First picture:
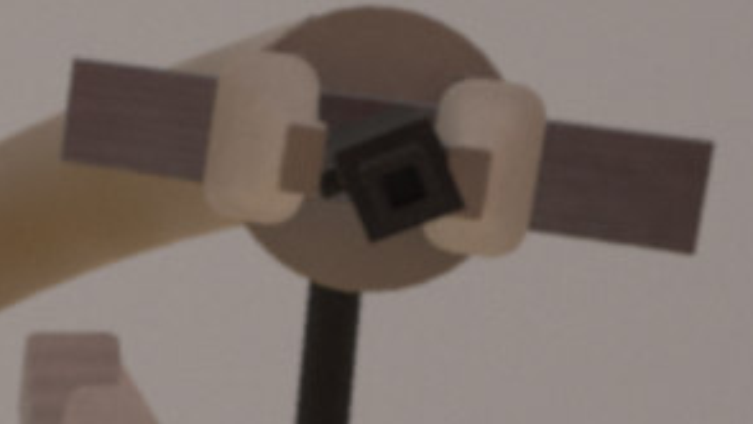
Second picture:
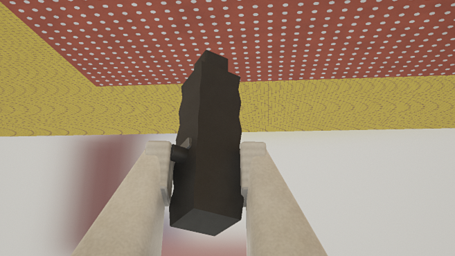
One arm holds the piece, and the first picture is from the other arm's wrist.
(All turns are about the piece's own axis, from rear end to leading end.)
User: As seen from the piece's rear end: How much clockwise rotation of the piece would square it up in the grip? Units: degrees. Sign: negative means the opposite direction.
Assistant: -31
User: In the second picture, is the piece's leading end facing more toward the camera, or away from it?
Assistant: away
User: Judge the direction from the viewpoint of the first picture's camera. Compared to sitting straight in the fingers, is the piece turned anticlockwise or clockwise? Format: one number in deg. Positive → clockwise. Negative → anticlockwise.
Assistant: -31
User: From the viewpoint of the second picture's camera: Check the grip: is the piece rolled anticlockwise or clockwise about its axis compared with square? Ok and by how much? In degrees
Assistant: clockwise, 31 degrees
